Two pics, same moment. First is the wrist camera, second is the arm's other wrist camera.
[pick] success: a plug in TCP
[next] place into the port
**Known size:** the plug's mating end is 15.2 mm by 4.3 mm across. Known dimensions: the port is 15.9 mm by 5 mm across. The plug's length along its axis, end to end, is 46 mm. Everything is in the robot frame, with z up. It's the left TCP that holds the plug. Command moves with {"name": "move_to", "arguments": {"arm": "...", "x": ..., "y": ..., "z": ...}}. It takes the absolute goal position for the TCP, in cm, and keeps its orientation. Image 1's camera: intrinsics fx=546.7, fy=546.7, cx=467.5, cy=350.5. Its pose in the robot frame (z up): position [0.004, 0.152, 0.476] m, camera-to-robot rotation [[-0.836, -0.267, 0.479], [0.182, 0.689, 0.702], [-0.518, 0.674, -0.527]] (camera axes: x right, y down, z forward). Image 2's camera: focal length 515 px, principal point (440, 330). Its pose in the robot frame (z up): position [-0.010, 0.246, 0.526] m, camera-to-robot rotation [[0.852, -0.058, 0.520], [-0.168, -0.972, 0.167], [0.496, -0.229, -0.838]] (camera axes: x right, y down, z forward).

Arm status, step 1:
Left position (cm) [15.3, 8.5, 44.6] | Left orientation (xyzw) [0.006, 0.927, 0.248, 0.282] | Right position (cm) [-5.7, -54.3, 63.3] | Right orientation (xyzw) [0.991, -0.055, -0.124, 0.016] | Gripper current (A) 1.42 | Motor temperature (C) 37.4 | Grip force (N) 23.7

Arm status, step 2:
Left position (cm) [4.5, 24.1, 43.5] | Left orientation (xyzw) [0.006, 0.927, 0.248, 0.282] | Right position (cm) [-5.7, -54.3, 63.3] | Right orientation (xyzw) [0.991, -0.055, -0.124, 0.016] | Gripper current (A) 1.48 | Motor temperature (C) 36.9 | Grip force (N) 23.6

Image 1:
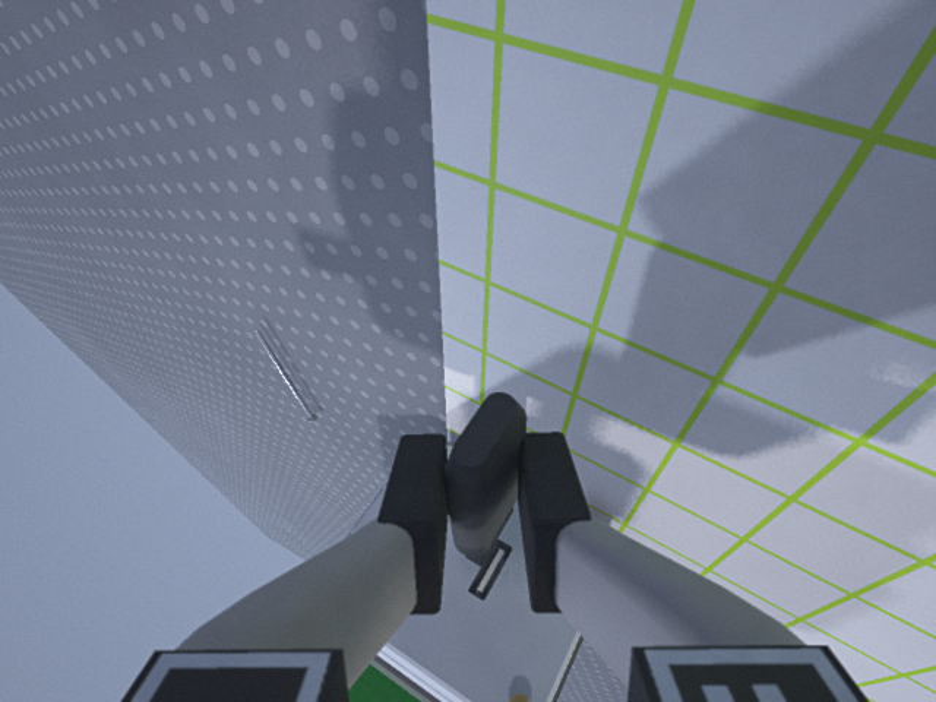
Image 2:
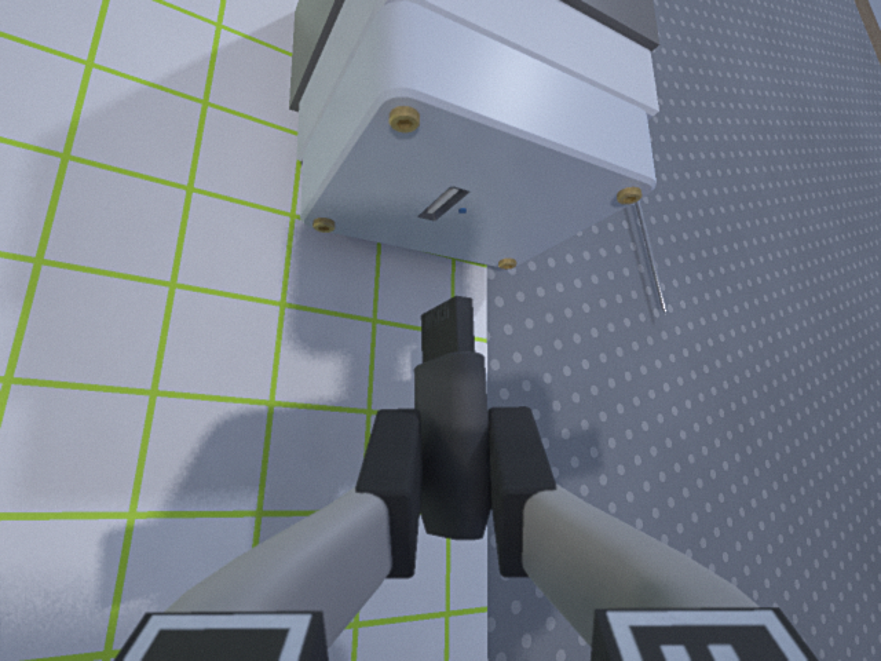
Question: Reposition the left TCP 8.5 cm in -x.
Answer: {"name": "move_to", "arguments": {"arm": "left", "x": -4.0, "y": 24.1, "z": 43.5}}
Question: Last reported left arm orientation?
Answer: [0.006, 0.927, 0.248, 0.282]
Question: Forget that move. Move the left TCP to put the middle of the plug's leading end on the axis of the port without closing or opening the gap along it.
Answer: {"name": "move_to", "arguments": {"arm": "left", "x": 4.5, "y": 24.1, "z": 43.5}}
